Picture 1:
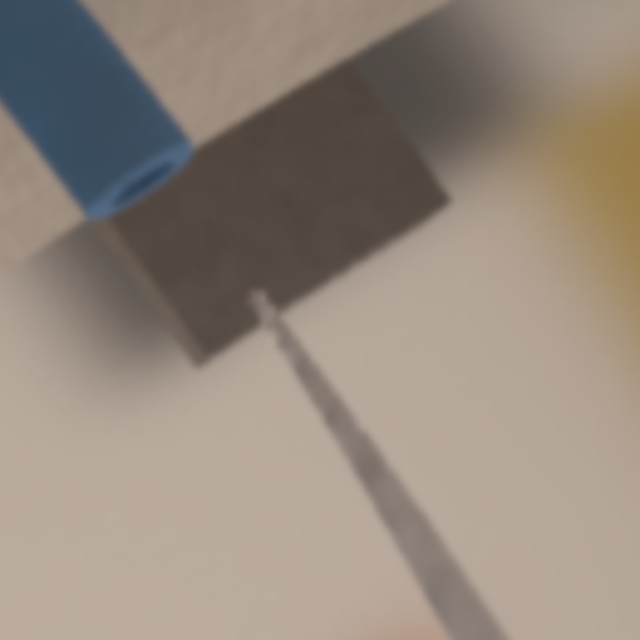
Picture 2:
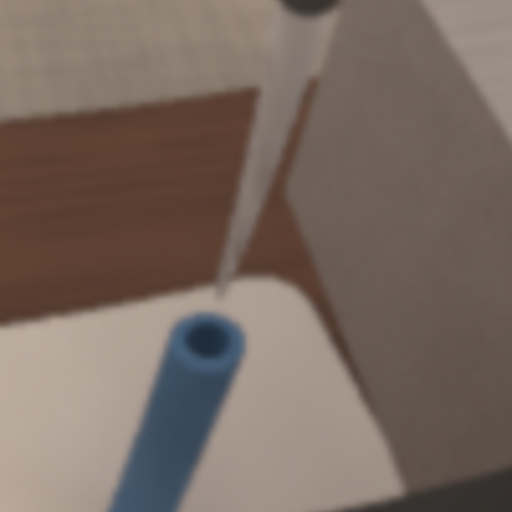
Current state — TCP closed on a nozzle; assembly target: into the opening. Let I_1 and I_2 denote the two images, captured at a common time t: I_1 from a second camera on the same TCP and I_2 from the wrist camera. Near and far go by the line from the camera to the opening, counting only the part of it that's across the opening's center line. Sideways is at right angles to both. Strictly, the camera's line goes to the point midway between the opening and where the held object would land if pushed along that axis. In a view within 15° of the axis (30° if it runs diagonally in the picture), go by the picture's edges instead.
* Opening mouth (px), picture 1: [142, 184]
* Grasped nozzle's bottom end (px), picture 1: [252, 291]
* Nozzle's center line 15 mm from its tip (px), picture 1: [362, 453]
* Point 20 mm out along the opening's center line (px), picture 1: [290, 390]
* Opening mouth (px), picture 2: [208, 340]
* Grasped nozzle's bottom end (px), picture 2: [219, 296]
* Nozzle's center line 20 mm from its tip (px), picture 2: [255, 185]
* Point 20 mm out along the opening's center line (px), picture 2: [242, 240]
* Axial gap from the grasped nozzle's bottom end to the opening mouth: 12 mm
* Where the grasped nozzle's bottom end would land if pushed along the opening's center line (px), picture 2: [199, 354]
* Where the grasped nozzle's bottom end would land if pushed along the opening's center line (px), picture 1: [161, 166]

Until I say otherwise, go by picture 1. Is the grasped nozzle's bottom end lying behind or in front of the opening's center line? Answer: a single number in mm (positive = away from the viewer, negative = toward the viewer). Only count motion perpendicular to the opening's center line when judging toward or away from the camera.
-2

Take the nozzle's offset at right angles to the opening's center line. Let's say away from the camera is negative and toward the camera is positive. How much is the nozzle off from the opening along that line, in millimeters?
+2 mm

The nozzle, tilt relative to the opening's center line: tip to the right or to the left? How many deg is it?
0°
